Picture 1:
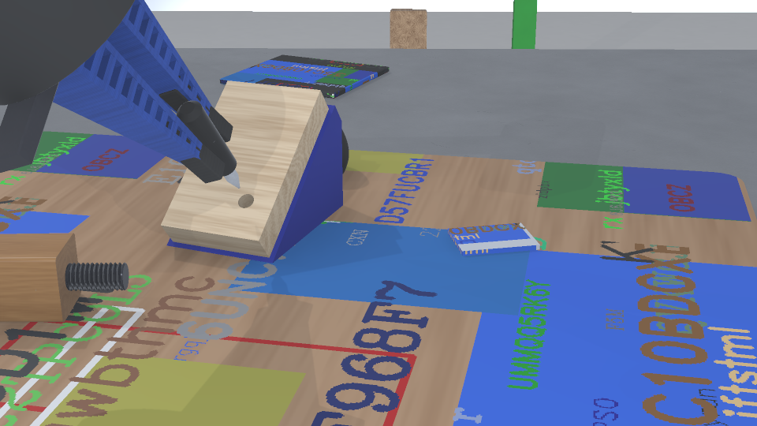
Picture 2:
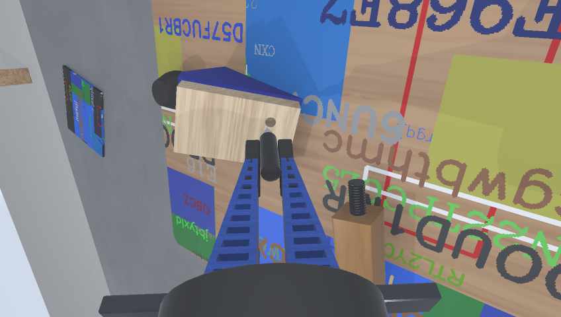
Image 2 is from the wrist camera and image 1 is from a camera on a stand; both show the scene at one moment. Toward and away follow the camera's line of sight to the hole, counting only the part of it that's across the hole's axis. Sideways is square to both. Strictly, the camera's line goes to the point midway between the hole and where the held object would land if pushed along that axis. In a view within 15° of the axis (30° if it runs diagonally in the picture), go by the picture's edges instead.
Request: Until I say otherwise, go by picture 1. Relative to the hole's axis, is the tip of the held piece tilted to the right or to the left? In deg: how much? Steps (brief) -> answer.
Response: Tip at (239, 187)
50 mm back along its center line: (189, 111)
If it were straight, that would be at (190, 108)
The difference has a component of 2.4 px to the left
At about 2.9 px/mm, that's 2.4 / 2.9 = 0.8 mm
Its tail end leans asin(0.8 / 50) = 1° that way, so its tip points to the right
Final answer: Right, 1 deg
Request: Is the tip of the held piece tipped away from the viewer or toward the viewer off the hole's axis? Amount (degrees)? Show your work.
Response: If it were straight, the held piece would be seen about 40° from end-on
It's seen about 39° from end-on
Its tail end leans 40 - 39 = 1° toward the viewer, so its tip points away from the viewer
Final answer: Away, 1 deg
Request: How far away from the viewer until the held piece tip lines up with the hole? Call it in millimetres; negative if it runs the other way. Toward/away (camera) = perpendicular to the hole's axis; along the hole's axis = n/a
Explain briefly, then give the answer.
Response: Picture 1: tip at (239, 187), hole at (246, 201)
Picture 2: tip at (267, 128), hole at (270, 122)
Let g be the gap along the axis, d the offset away from picture 1's camera, and s the offset to the right in picture 1
s ≈ 0.4 mm
In picture 1 it looks 5.8 mm out along the axis: 0.63 g + 0.77 d = 5.8
In picture 2 it looks -2.1 mm across the axis (right is positive): -0.83 d - 0.56 s = -2.1
Solving: g = 6.4 mm, d = 2.3 mm
Final answer: -2.3
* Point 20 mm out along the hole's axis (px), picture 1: (228, 172)
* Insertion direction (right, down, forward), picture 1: [0.23, 0.53, 0.81]
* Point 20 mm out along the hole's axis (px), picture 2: (271, 136)
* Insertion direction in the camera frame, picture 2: [-0.04, -0.50, 0.87]
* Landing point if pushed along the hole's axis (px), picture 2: (267, 123)
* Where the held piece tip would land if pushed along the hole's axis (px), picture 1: (244, 196)
